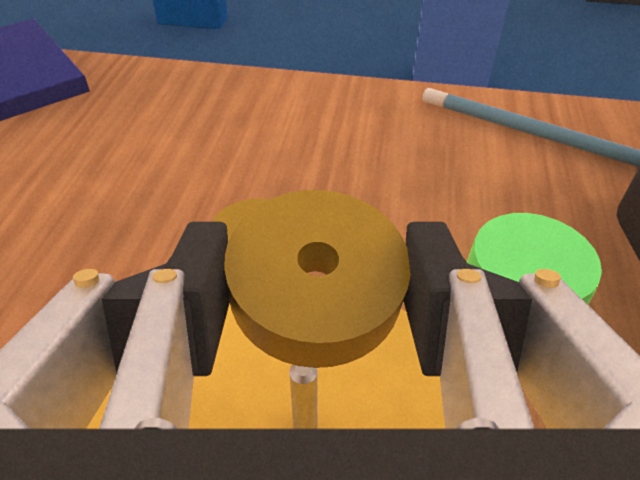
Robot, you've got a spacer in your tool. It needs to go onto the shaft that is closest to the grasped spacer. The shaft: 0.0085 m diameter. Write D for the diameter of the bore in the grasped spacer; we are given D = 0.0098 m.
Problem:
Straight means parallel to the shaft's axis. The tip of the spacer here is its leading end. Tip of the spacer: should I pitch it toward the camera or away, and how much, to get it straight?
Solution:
Toward, 6°
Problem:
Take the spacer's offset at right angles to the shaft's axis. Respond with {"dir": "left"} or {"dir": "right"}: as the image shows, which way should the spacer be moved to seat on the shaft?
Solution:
{"dir": "left"}
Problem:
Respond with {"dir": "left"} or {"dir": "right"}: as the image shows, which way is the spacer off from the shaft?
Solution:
{"dir": "right"}
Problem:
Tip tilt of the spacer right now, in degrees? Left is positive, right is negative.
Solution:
+3°
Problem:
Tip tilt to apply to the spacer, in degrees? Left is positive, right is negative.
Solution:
-3°
